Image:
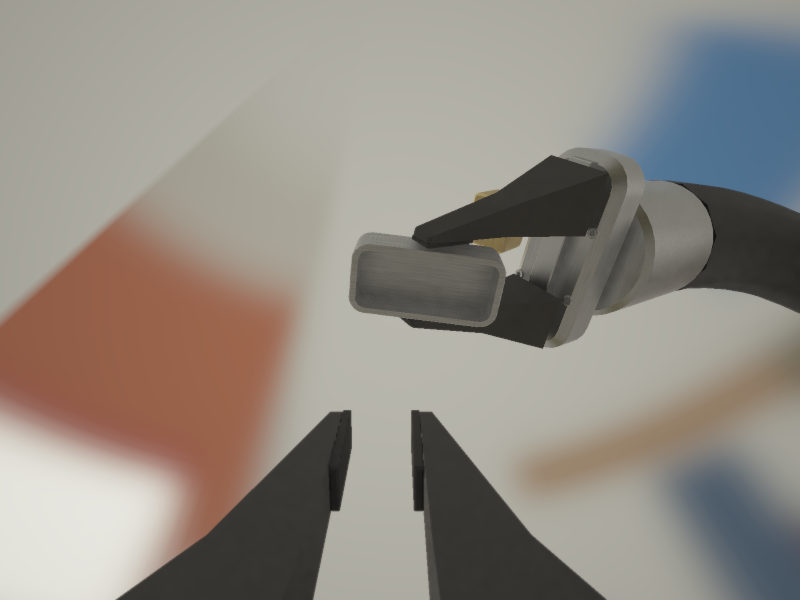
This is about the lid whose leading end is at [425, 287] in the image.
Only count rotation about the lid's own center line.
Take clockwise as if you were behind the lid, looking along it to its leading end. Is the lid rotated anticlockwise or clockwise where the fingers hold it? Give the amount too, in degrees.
3 degrees clockwise
